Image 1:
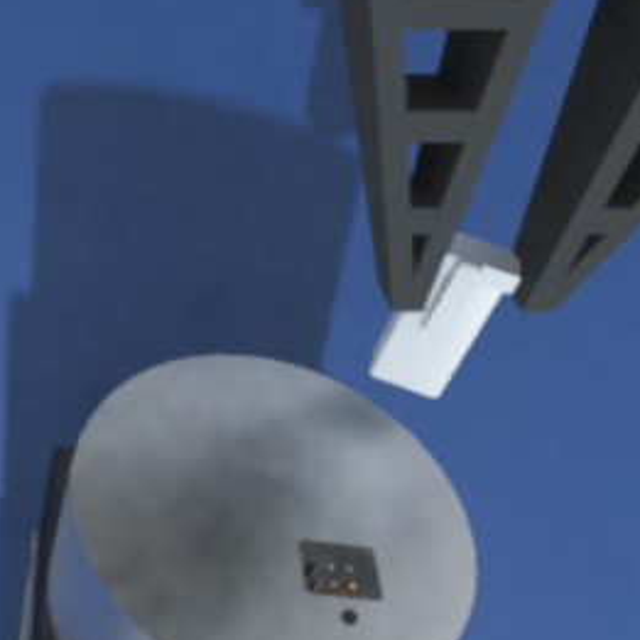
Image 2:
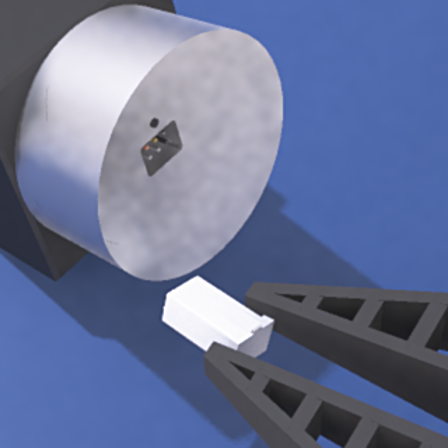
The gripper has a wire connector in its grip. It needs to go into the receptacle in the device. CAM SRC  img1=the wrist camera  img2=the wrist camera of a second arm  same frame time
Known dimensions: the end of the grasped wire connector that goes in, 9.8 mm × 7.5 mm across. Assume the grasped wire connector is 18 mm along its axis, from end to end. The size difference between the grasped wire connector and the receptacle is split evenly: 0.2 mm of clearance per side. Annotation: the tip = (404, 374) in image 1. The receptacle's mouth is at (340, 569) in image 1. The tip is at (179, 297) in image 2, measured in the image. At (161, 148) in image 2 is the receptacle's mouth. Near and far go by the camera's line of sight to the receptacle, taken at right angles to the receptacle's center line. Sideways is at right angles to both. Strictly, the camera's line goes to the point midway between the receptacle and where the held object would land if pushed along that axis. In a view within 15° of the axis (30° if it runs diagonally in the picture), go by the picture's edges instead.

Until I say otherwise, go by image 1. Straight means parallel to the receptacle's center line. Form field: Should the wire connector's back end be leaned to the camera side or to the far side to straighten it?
The back end should be leaned 8° to the camera side.

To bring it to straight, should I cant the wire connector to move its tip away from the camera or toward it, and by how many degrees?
Tip away from the camera, 8°

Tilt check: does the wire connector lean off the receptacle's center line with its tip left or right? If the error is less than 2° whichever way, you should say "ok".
right

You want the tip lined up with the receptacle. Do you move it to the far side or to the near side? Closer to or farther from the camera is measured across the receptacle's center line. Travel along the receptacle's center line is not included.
near side

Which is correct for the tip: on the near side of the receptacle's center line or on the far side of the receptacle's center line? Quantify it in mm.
far side, 30.8 mm

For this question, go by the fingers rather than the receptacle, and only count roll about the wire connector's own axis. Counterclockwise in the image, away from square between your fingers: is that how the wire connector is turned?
No

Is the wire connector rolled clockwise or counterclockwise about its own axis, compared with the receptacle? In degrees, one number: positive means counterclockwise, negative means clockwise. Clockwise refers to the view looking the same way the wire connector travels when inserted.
-21

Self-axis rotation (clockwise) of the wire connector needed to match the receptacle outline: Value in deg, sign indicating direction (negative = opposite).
-21
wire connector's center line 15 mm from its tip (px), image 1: (461, 273)
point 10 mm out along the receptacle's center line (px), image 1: (379, 524)
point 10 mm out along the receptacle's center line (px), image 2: (201, 164)
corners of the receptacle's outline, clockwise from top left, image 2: (139, 149), (174, 118), (183, 147), (149, 178)
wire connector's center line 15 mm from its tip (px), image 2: (239, 338)
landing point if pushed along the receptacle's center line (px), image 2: (158, 286)
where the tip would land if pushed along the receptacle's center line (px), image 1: (384, 403)

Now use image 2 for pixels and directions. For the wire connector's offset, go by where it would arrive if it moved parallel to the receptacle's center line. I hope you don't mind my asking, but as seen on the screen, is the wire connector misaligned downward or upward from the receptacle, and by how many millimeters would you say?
Downward, 25.4 mm

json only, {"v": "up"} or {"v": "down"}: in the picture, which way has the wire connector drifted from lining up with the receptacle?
{"v": "down"}
